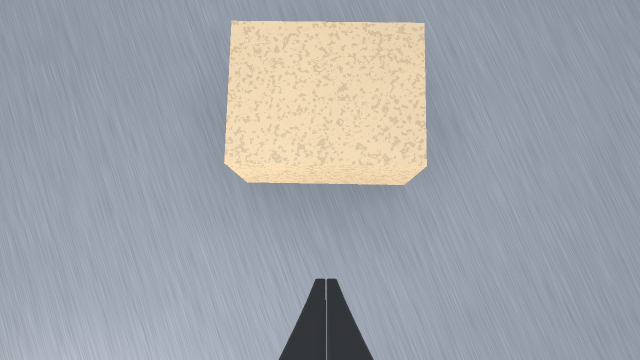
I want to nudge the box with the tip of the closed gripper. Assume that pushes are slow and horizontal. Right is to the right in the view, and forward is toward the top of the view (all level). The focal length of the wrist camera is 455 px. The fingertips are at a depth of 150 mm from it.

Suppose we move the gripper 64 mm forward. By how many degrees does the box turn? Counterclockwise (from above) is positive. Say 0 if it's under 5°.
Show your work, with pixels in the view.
The push goes from (326, 290) to (324, 104).
In the view, it goes mostly up.
The center of mass is at (326, 111). Projected to the push's height, it's at (326, 99).
The push's line passes through the center of mass.
Pushing up, through the center of mass, slides it with almost no turn.
Answer: 0
